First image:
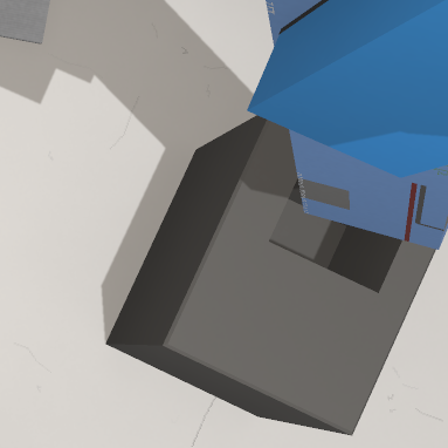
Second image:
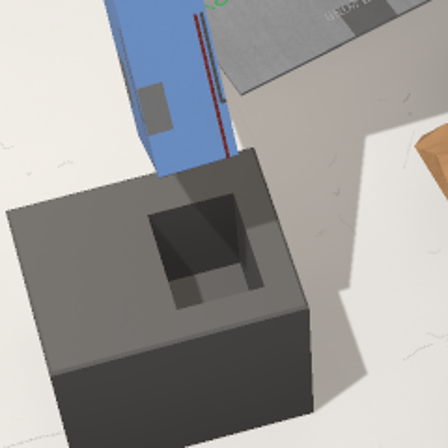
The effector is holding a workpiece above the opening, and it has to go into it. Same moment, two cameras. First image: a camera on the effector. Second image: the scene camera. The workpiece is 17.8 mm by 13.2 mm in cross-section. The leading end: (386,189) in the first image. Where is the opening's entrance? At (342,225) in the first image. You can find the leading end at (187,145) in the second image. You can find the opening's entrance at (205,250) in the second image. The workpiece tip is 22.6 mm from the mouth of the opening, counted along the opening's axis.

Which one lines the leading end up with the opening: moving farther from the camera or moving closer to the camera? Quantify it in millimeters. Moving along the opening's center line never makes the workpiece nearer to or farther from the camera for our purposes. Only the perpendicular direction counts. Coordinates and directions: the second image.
5.7 mm closer
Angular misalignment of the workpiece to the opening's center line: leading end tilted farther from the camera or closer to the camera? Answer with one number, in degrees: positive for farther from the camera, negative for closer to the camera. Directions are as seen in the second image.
-29.1
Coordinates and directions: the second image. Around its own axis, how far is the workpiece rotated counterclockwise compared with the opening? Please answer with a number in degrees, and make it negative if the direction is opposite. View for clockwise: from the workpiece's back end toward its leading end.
+1.6
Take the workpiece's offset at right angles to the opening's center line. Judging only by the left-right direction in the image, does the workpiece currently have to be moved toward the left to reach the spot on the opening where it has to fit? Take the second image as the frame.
No
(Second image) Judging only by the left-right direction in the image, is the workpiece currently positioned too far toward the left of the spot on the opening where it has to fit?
Yes
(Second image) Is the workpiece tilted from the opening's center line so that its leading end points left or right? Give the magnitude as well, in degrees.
6.1 deg right
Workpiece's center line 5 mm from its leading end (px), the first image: (387,177)
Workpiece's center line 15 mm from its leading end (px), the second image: (167,61)
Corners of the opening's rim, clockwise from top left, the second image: (147,215), (233,192), (264,286), (176,310)
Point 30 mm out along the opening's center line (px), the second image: (192,146)
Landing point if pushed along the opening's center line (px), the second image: (197,223)
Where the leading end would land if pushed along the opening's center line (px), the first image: (311,210)
